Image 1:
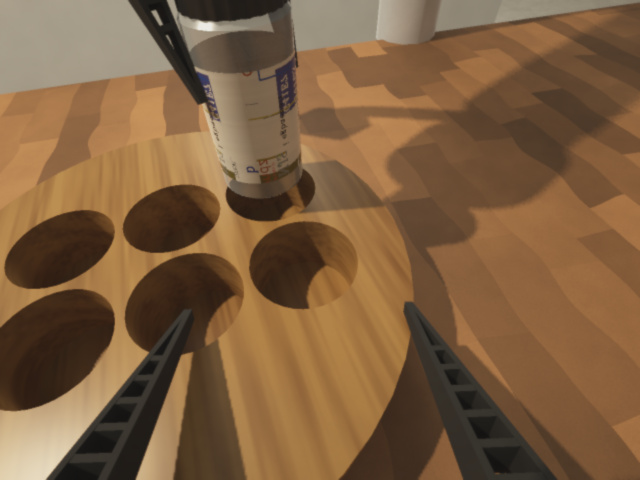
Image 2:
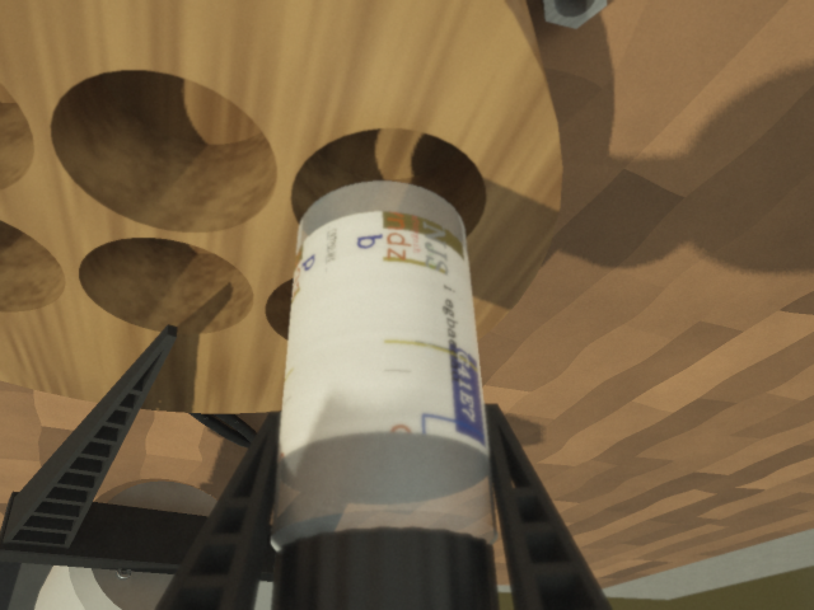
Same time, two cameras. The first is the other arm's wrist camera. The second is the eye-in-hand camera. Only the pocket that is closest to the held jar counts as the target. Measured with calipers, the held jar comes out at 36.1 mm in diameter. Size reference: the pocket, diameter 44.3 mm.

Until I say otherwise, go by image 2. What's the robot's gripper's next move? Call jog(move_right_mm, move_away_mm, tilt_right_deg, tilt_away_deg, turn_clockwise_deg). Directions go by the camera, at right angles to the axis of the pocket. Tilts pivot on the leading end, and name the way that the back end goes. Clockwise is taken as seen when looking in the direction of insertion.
jog(1.7, 0.6, 0, 0, 0)
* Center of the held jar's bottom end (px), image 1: (264, 175)
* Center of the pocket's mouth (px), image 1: (270, 189)
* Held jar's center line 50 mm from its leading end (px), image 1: (243, 60)
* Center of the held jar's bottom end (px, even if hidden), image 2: (382, 234)
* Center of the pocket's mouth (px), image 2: (389, 205)
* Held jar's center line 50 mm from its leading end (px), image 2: (384, 453)
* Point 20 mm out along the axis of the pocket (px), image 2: (390, 275)
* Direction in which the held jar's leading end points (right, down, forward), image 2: [-0.03, -0.83, 0.56]
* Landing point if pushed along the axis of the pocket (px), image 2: (381, 203)
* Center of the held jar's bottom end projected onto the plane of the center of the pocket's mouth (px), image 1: (267, 189)
